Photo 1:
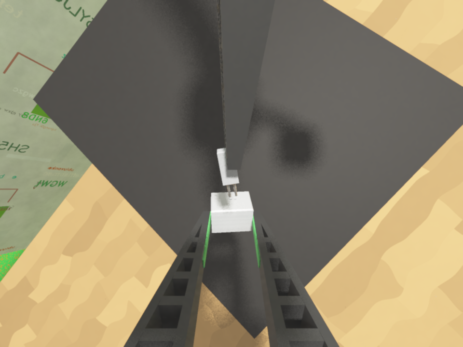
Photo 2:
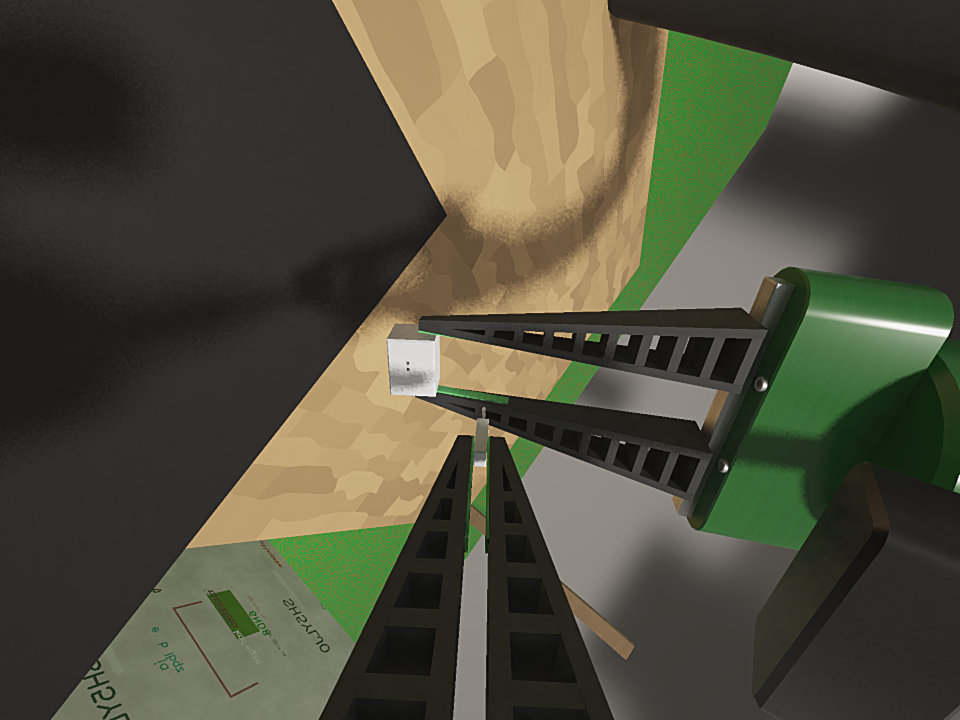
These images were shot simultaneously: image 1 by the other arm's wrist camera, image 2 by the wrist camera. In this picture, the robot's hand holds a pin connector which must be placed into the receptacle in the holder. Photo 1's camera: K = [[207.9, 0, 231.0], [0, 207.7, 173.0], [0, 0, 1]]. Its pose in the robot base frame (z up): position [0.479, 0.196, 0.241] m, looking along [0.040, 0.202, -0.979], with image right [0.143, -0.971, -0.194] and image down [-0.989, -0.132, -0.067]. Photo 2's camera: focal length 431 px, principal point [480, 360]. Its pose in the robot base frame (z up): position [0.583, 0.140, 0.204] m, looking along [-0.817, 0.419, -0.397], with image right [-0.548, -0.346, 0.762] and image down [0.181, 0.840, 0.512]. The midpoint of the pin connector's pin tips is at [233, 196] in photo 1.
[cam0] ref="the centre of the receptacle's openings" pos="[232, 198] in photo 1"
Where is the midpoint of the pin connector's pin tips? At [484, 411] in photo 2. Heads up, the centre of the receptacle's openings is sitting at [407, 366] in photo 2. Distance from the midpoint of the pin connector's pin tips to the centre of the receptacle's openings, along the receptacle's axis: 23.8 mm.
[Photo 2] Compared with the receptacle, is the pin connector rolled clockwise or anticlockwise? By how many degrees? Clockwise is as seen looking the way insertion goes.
Unclear from this view: somewhere between 3° clockwise and 24° anticlockwise. A closer look or another angle would help.
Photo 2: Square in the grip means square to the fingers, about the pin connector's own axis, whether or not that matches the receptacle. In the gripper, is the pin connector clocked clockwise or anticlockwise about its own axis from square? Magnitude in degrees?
Hard to tell from this view: somewhere between 8° clockwise and 19° anticlockwise. I'd look again from closer, or from another side.
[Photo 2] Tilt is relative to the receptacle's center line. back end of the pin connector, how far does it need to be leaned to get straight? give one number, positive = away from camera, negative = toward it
-9°
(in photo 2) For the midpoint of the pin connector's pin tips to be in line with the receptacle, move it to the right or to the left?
Left
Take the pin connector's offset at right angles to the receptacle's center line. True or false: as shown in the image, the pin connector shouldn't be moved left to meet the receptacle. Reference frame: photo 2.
False
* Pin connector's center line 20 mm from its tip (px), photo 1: [225, 150]
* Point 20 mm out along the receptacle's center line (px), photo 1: [233, 168]
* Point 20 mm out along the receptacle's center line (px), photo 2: [396, 394]
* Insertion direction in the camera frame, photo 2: [0.03, -0.44, 0.90]
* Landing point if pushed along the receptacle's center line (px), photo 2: [485, 376]
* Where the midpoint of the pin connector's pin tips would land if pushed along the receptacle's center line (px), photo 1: [232, 237]
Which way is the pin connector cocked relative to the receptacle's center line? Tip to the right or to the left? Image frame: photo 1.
Right
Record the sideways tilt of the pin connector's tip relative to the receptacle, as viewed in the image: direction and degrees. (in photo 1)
Right, 9°
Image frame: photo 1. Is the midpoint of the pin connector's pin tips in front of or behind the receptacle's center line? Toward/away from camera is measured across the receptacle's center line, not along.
In front
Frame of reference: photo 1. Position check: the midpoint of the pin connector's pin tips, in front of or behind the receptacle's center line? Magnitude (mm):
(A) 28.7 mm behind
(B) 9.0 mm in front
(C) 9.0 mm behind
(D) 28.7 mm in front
D
